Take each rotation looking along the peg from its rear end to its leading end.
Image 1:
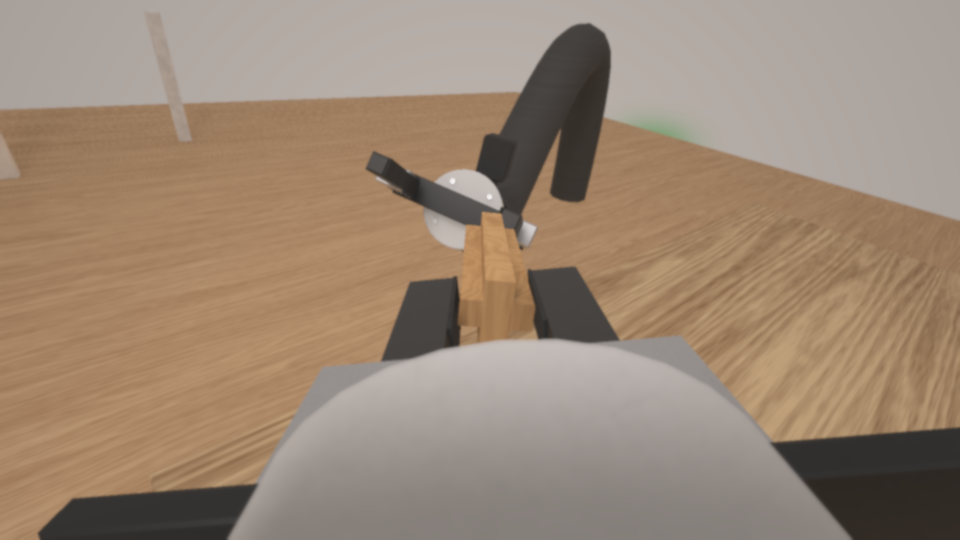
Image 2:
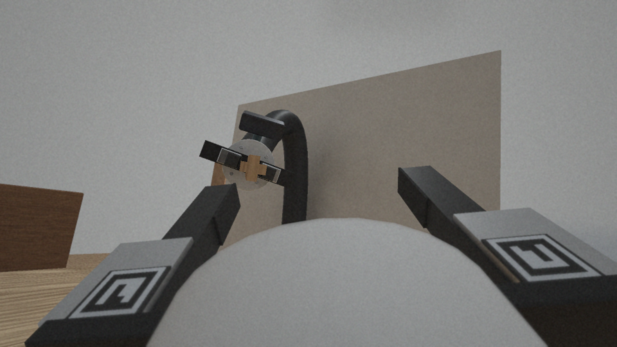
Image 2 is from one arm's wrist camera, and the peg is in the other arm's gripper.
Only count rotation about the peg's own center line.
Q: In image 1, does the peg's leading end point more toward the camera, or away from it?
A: away

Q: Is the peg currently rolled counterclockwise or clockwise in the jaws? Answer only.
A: clockwise

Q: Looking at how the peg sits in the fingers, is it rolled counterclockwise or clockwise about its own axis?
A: clockwise
